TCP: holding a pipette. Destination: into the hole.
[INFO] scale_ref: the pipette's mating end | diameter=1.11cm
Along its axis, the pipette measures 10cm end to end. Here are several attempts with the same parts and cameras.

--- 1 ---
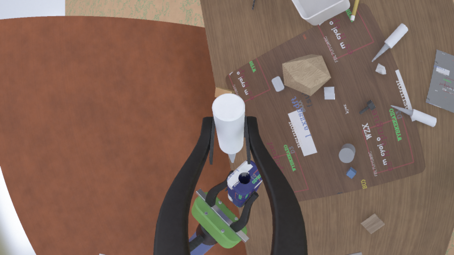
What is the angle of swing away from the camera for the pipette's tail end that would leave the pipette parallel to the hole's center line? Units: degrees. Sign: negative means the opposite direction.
1

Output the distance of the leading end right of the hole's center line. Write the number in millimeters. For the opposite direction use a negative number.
-13.2

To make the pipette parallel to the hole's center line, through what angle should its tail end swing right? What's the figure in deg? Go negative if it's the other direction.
2

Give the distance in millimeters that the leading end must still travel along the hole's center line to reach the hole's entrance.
Can't tell exactly from this far: roughly 5 to 28 mm. A closer look would settle it.

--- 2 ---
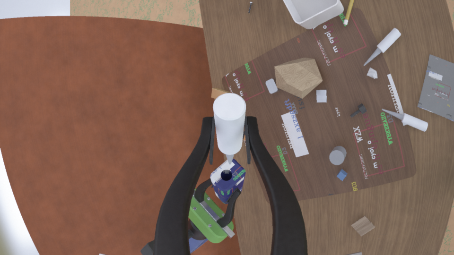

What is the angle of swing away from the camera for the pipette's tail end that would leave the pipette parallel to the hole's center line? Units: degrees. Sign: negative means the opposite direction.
0

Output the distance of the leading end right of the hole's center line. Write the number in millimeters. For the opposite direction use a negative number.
4.0

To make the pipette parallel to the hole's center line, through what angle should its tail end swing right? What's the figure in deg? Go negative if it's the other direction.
0

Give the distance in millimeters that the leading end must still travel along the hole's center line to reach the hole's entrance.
Can't tell exactly from this far: roughly 18 to 43 mm. A closer look would settle it.

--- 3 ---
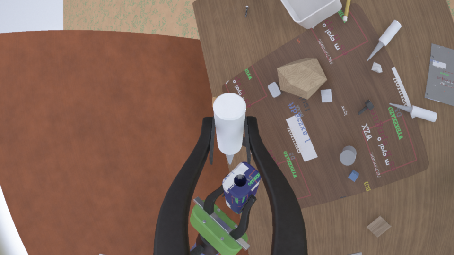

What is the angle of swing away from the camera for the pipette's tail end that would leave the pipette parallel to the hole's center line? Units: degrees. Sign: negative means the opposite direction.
3

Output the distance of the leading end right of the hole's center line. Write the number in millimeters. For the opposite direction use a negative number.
-9.3

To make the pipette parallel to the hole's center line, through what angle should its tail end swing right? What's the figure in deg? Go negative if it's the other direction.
-1

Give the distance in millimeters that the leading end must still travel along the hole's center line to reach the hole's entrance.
Can't tell exactly from this far: roughly 0 to 21 mm. A closer look would settle it.

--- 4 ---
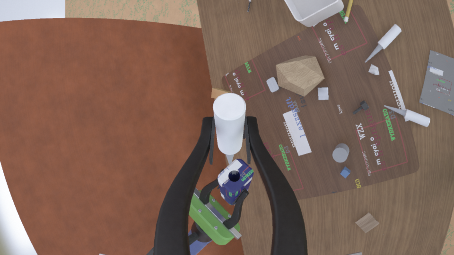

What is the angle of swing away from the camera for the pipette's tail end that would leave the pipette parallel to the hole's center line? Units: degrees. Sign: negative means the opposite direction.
0

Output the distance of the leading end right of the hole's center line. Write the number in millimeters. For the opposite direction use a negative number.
-4.4

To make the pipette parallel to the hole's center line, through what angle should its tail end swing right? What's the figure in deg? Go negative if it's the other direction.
0

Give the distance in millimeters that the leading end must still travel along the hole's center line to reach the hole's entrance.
Can't tell exactly from this far: roughly 13 to 38 mm. A closer look would settle it.

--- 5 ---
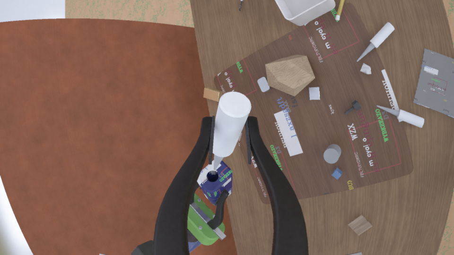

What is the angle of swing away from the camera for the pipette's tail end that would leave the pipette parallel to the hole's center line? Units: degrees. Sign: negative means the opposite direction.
-2

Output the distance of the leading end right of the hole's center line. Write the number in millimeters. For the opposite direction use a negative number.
3.9

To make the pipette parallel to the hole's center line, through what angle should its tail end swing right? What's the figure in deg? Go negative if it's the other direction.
-11

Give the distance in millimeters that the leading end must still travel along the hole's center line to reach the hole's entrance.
Can't tell exactly from this far: roughly 13 to 37 mm. A closer look would settle it.

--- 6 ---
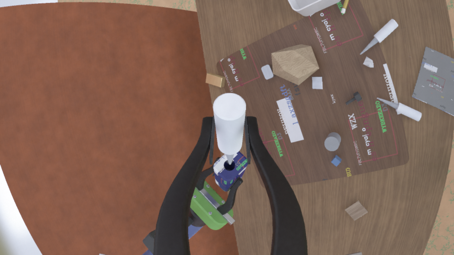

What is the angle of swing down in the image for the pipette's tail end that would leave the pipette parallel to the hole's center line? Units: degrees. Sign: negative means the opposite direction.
5

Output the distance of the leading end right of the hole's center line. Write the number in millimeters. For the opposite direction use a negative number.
-0.3

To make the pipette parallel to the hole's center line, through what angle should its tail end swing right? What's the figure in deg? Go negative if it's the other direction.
2

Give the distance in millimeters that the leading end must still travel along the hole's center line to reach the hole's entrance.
Can't tell exactly when looking along the axis: roughly 18 to 43 mm. A look from the side would help.
